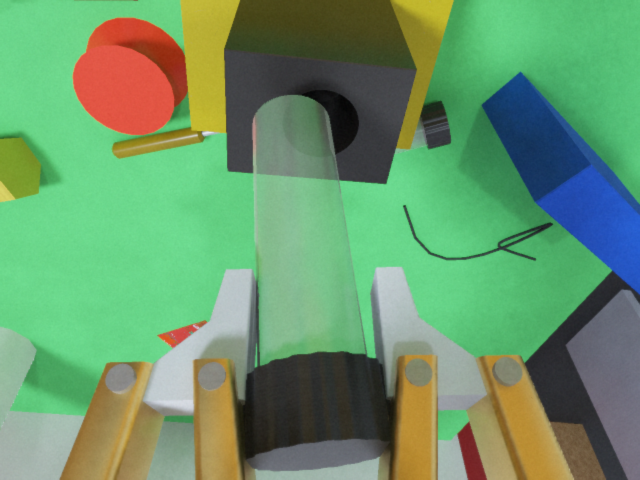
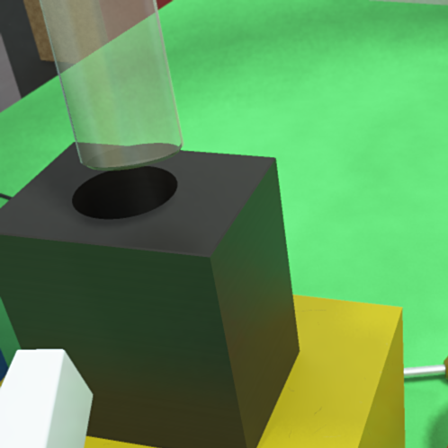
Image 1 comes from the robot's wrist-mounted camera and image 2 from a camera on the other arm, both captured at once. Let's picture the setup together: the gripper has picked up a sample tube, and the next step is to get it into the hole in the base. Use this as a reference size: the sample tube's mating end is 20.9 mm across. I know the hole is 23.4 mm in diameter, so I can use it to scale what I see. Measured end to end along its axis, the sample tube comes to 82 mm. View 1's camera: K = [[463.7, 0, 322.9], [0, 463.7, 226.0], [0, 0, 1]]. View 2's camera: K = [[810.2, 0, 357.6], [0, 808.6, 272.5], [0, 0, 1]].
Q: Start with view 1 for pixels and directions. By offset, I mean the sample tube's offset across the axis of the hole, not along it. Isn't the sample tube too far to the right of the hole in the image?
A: No
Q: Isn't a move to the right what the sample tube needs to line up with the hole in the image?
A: Yes
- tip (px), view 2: (133, 156)
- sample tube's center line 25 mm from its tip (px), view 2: (105, 30)
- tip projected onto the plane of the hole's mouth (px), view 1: (292, 99)
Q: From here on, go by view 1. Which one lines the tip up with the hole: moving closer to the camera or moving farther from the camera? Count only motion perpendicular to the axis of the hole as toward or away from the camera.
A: farther
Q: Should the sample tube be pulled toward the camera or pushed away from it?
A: pushed
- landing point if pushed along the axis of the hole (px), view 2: (147, 213)
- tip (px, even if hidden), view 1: (291, 123)
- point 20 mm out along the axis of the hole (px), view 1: (322, 163)
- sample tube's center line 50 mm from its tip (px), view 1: (306, 286)
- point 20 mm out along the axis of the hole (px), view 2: (104, 109)
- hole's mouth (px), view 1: (320, 125)
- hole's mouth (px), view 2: (125, 191)
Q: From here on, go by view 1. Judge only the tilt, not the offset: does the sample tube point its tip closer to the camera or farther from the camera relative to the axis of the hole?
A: closer
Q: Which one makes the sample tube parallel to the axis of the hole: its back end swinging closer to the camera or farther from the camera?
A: closer
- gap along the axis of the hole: 13.9 mm
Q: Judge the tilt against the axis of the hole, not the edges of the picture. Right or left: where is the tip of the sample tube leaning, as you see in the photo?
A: left
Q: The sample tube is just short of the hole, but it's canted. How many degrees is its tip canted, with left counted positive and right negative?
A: +5°
